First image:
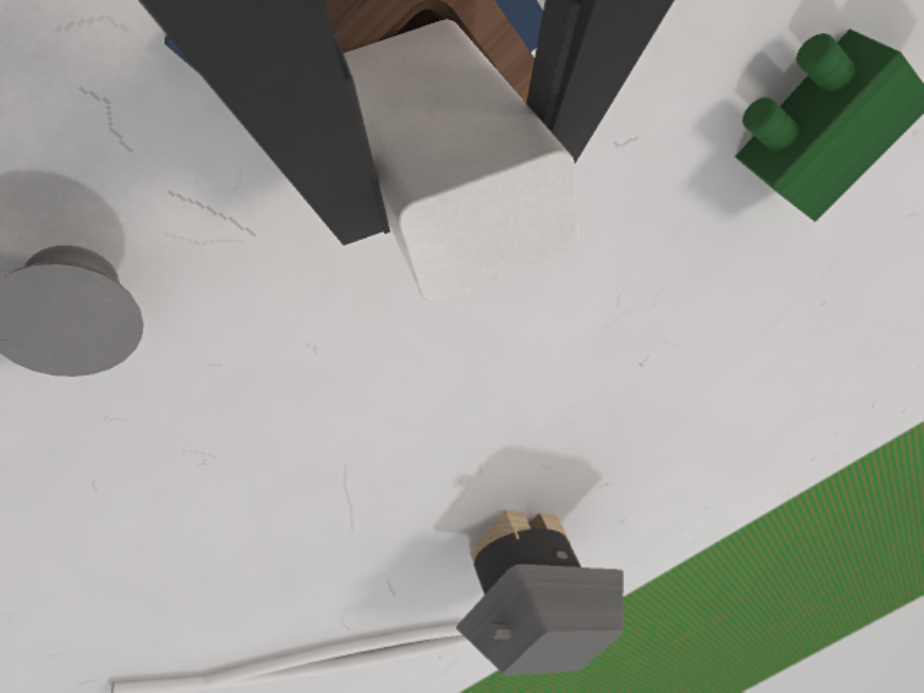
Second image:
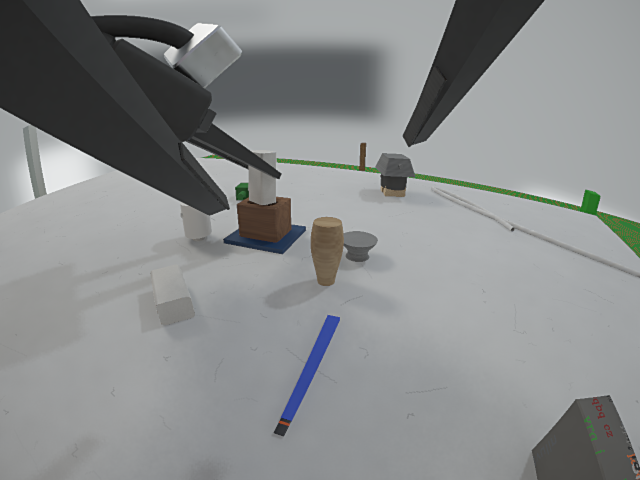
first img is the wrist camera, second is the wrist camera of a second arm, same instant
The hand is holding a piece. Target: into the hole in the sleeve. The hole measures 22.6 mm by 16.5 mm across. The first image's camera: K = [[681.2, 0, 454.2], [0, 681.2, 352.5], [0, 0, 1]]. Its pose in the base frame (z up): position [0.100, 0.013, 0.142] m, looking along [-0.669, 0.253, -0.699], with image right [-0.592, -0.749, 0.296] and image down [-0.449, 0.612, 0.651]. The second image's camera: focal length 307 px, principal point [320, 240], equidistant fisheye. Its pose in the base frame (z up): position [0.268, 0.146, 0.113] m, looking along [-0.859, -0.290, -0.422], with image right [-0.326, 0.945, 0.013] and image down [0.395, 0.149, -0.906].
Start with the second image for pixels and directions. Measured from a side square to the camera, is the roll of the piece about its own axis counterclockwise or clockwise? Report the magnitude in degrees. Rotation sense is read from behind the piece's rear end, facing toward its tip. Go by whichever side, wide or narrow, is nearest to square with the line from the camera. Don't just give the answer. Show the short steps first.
Across its tip, its midline runs from [254, 202] to [269, 199]
Square to the camera, that would run from [253, 201] to [271, 200]
So it's rolled about 34° counterclockwise
=> 34° counterclockwise
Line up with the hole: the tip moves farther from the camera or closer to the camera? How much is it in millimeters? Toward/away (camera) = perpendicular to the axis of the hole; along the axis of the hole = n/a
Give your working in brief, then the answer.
The second image: tip at [262, 201], hole at [263, 201]
The first image: tip at [403, 84], hole at [412, 94]
Let g be the gap along the axis, d the offset away from the second image's camera, and s the offset to the right in the second image
s ≈ -1.3 mm
In the second image it looks 0.0 mm out along the axis: 0.95 g + 0.3 d = 0.0
In the first image it looks -0.4 mm across the axis (right is positive): 0.62 d - 0.79 s = -0.4
Solving: g = 0.7 mm, d = -2.3 mm
=> 2.3 mm farther
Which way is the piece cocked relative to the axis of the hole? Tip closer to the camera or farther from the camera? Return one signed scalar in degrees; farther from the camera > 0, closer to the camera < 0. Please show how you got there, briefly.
If it were straight, the piece would be seen about 73° from end-on
It's seen about 74° from end-on
Its rear end leans 74 - 73 = 1° farther from the camera, so its tip points closer to the camera
=> -1
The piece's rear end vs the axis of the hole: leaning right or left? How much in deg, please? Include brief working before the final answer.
Tip at [262, 201]
30 mm back along its center line: [262, 166]
If it were straight, that would be at [260, 166]
The difference has a component of 1.3 px right
At about 1.21 px/mm, that's 1.3 / 1.21 = 1.1 mm
Its rear end leans asin(1.1 / 30) = 2° that way, so its tip points left
=> 2° right
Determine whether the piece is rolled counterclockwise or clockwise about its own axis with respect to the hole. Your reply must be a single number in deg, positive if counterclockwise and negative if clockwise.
-26
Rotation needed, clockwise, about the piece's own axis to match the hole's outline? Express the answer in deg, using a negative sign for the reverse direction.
-26
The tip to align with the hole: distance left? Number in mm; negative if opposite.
-1.3
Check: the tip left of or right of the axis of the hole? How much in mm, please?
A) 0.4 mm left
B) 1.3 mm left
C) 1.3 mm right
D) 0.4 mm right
B
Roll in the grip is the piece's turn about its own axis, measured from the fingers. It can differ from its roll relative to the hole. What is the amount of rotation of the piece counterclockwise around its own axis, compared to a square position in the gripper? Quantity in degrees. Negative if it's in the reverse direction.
0
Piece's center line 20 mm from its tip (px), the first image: [439, 143]
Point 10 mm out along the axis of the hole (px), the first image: [429, 119]
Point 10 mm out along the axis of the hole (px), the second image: [263, 189]
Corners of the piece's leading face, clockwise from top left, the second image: [247, 200], [262, 197], [277, 202], [262, 205]
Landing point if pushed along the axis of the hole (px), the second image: [262, 202]
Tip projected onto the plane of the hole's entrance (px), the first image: [402, 82]
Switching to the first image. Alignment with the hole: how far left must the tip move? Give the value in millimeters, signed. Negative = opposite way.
-1.7
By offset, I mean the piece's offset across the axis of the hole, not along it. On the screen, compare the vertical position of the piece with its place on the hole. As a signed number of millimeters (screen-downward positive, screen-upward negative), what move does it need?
+2.1 mm
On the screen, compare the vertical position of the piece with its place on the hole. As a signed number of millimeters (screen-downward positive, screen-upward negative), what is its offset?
-2.1 mm
